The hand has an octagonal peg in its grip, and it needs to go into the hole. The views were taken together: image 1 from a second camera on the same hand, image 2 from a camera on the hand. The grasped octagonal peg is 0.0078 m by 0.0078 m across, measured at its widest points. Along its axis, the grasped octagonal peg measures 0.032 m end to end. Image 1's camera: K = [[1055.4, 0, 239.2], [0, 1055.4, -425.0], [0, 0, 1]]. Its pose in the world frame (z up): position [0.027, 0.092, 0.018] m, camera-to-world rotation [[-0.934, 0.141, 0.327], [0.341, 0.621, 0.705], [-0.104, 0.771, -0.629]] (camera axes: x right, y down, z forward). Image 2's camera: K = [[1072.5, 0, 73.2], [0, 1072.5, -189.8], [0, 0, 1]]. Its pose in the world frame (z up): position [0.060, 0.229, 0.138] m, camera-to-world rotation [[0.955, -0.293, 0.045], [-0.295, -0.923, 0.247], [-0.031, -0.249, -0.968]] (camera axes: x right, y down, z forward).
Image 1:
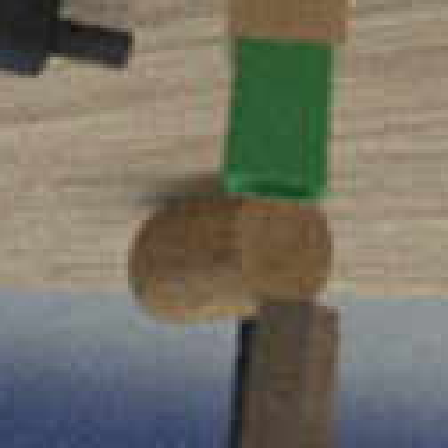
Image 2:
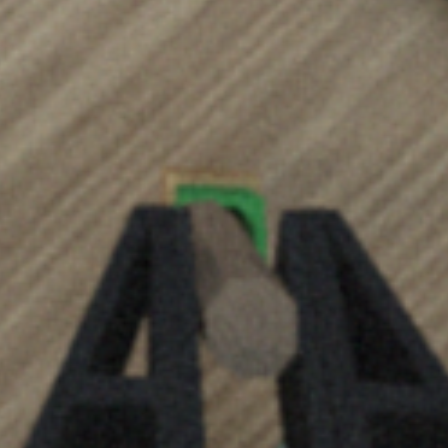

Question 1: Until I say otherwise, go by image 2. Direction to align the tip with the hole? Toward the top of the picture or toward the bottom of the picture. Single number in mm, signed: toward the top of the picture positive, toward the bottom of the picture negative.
-1.6
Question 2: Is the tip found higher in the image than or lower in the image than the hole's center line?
higher
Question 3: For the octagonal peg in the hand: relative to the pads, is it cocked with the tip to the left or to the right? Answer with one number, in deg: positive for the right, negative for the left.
-3
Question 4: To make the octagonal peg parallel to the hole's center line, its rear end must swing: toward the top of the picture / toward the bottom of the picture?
up
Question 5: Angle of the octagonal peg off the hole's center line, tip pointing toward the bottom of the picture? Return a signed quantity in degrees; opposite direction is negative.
-6
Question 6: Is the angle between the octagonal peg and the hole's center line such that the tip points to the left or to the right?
left
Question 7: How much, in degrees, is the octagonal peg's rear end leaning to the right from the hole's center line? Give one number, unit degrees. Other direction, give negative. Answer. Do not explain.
2
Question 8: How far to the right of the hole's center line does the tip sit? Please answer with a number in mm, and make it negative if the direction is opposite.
-3.2
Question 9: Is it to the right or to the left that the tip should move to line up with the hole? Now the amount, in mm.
right, 3.2 mm
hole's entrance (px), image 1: (273, 190)
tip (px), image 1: (299, 309)
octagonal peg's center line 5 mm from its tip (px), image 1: (293, 372)
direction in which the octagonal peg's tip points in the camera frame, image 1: [0.15, -0.70, 0.70]
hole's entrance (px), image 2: (223, 240)
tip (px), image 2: (203, 236)
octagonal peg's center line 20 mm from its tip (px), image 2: (230, 288)
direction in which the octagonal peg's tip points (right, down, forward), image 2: [-0.01, 0.15, 0.99]
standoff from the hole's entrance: 9.5 mm
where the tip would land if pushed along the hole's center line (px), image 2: (196, 225)
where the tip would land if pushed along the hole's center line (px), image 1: (305, 196)
